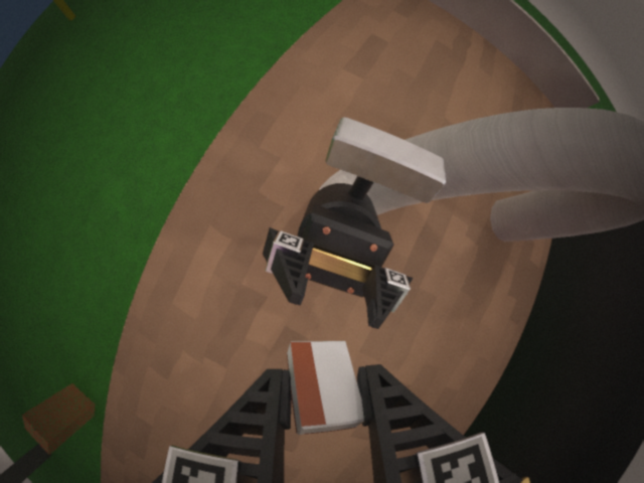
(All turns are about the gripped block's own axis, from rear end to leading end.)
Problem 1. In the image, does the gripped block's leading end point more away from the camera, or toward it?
away
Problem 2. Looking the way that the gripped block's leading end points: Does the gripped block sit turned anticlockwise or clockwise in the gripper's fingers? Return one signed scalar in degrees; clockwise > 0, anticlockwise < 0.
15.3
